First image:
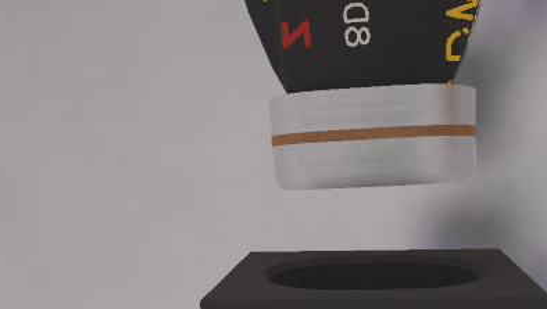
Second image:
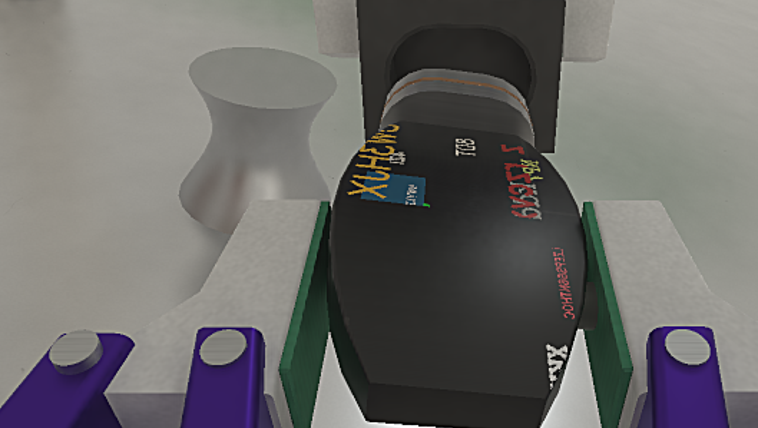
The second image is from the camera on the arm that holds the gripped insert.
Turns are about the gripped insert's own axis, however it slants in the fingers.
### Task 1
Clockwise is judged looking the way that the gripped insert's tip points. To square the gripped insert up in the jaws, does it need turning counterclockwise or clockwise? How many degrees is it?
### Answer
8 deg counterclockwise
